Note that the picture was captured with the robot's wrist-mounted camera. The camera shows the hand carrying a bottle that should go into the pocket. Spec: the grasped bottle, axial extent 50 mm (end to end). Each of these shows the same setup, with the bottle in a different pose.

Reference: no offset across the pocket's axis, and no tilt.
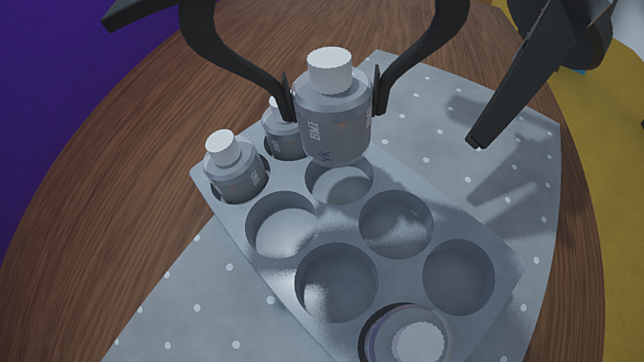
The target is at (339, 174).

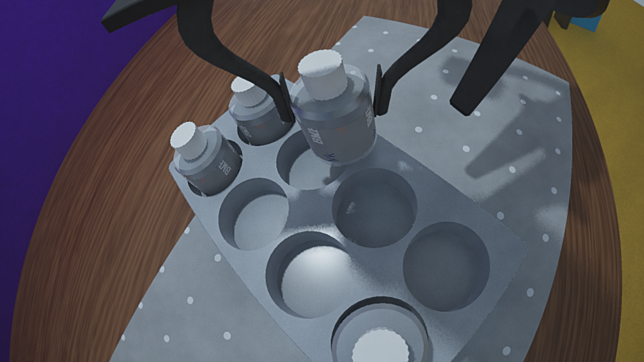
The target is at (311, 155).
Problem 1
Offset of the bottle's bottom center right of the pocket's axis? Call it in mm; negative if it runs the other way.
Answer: 18
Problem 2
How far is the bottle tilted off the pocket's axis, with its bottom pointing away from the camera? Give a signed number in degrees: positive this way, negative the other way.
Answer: -1
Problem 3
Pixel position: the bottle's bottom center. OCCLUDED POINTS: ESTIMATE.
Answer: (343, 139)
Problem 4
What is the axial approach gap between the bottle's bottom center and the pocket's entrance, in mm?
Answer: 8 mm

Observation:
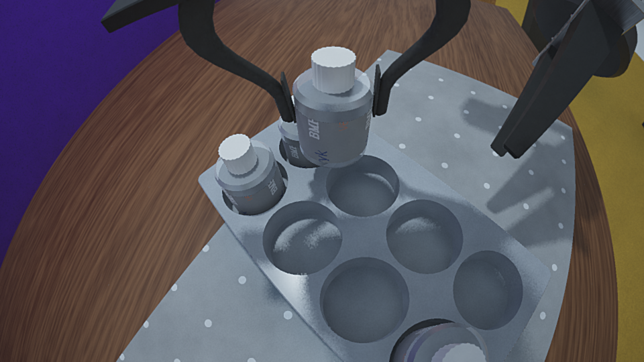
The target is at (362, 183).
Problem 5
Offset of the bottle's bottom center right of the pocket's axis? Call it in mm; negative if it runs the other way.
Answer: -15
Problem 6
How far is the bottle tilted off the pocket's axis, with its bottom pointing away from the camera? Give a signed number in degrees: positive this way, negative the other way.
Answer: -1
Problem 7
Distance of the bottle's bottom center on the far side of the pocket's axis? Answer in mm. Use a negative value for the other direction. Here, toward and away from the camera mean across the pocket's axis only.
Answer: 9
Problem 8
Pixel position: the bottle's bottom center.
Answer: (333, 144)
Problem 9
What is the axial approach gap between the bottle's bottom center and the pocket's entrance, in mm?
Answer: 22 mm
